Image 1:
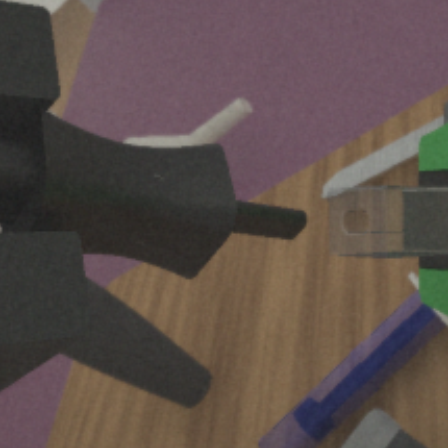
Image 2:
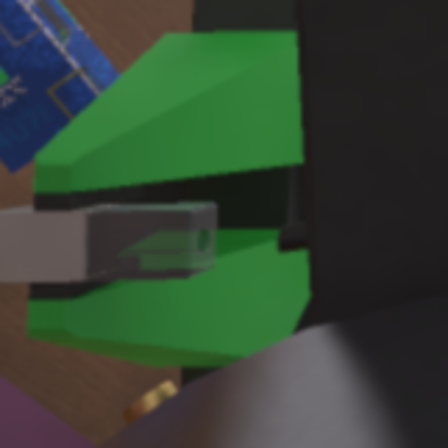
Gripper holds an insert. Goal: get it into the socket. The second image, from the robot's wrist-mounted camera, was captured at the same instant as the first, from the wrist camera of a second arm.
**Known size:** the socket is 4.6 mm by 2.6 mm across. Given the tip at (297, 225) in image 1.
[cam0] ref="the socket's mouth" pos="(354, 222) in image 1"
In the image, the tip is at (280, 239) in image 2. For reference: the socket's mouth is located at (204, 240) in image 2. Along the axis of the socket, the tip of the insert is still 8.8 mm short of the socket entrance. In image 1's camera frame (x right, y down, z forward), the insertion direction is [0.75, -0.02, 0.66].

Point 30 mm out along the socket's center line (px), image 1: (93, 228)
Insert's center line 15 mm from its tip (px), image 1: (162, 206)
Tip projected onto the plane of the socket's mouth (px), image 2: (207, 240)
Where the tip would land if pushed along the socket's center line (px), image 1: (361, 223)

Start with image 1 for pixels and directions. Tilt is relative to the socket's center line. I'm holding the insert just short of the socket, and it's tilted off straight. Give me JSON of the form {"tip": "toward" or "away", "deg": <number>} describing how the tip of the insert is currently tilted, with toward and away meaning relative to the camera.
{"tip": "toward", "deg": 3}

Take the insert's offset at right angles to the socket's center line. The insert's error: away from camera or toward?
Toward the camera.

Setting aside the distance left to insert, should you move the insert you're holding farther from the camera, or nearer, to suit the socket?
Farther

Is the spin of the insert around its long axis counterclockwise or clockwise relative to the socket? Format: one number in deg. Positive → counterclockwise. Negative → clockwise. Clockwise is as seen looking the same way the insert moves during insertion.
35

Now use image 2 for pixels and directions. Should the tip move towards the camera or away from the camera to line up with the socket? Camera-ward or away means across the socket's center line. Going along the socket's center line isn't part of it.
Towards

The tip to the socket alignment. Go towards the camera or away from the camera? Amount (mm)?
1 mm towards
